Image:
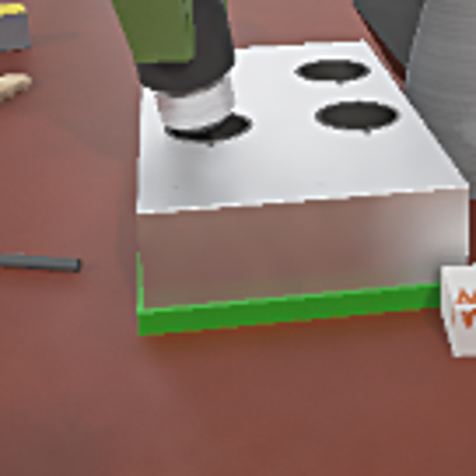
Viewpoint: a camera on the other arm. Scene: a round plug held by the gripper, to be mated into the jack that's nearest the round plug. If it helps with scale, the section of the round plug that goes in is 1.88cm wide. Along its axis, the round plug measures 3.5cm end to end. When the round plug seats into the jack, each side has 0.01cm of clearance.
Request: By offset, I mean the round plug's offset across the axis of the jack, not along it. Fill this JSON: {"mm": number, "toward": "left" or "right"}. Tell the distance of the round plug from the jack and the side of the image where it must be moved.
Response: {"mm": 2, "toward": "right"}
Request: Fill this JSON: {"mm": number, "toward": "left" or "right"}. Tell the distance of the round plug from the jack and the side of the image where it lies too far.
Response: {"mm": 2, "toward": "left"}
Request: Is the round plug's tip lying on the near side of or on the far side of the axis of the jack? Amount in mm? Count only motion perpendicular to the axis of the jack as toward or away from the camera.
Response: Unclear from this view: probably between 7 mm to the near side and 3 mm to the far side. A closer look or another angle would help.
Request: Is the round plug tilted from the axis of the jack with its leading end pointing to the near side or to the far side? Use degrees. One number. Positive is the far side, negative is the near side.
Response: 8
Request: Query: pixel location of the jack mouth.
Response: [208, 126]
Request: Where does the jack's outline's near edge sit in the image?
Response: [209, 140]
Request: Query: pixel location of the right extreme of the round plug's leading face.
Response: [226, 113]
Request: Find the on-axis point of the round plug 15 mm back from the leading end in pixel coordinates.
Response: [187, 64]
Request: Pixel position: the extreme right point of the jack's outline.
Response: [247, 123]
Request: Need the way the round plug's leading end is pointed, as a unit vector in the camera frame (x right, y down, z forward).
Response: [0.17, 0.89, 0.43]
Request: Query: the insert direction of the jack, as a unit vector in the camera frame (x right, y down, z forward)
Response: [0.03, 0.96, 0.29]
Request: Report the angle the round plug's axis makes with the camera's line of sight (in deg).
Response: 62°
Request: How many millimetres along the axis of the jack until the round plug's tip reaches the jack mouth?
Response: 2 mm
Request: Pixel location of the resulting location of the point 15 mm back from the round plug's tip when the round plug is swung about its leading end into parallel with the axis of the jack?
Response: [197, 60]
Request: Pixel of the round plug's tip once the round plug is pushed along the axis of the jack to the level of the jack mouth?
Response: [200, 125]
